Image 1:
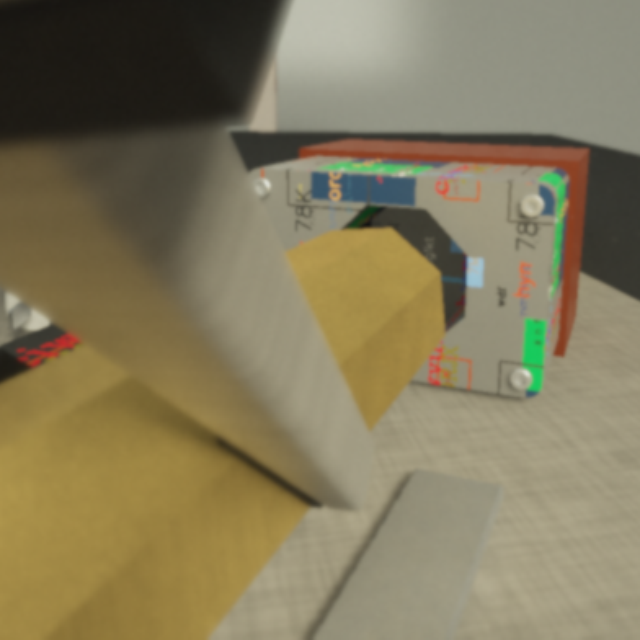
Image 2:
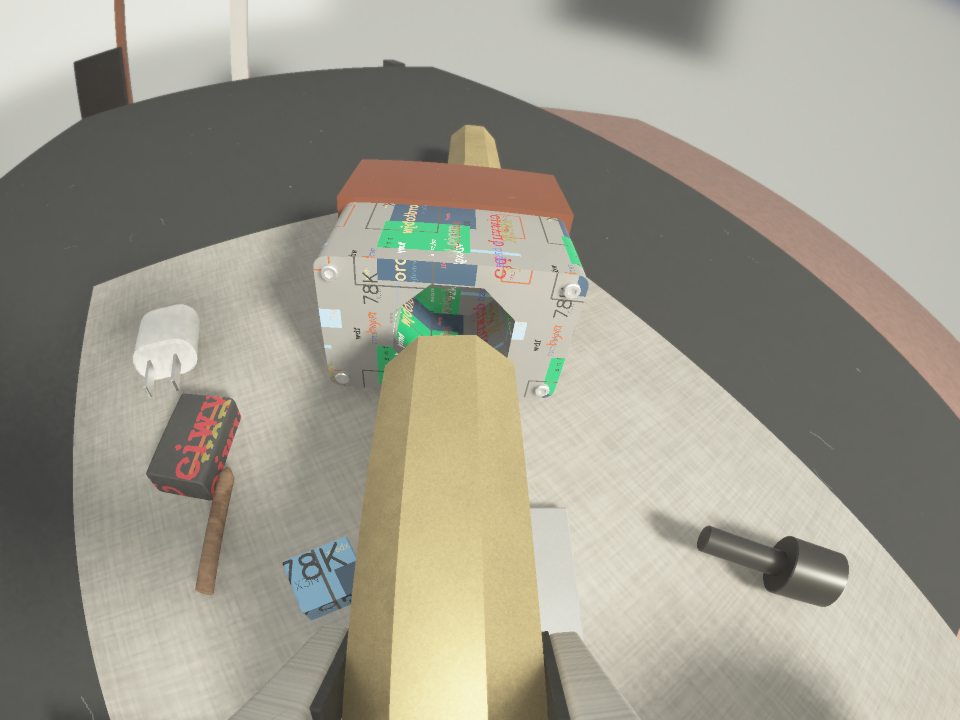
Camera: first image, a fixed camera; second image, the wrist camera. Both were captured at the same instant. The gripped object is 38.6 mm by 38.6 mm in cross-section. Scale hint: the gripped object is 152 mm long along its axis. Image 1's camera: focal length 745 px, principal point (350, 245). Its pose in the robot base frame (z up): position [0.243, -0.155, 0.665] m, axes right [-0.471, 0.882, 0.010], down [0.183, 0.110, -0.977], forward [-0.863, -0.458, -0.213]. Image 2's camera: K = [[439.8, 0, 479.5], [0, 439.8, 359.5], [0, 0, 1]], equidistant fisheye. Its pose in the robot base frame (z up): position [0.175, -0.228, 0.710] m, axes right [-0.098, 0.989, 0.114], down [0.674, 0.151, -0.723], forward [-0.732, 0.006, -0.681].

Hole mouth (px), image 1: (394, 279)
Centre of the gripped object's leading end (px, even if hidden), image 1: (369, 303)
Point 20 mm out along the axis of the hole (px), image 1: (370, 297)
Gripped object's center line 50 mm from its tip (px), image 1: (283, 372)
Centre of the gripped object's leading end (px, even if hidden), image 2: (450, 380)
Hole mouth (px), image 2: (452, 335)
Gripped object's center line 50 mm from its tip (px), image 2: (447, 529)
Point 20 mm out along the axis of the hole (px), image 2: (451, 377)
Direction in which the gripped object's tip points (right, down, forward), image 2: [-0.03, -0.69, 0.73]
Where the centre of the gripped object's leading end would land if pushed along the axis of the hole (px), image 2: (451, 338)
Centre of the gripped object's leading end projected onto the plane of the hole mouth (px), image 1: (393, 284)

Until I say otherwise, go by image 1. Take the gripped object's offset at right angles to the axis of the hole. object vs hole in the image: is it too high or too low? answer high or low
low

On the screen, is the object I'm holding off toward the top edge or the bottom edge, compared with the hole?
bottom

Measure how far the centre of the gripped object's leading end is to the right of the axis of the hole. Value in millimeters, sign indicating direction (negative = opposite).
-0.1
